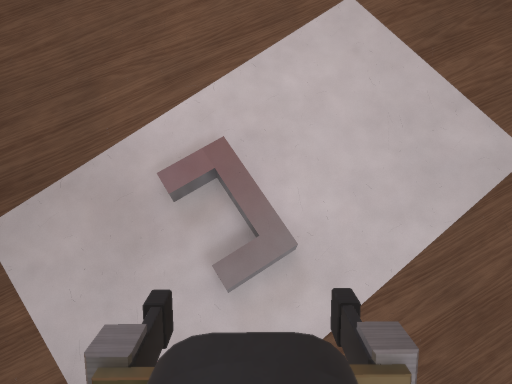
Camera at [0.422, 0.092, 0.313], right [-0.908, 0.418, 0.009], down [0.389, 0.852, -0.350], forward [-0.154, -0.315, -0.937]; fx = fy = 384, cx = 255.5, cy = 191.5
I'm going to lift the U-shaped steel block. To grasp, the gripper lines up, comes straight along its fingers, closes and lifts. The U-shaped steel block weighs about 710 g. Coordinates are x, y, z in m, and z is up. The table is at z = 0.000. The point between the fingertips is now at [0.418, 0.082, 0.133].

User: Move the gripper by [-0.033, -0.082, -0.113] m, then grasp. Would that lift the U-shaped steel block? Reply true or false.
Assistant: false
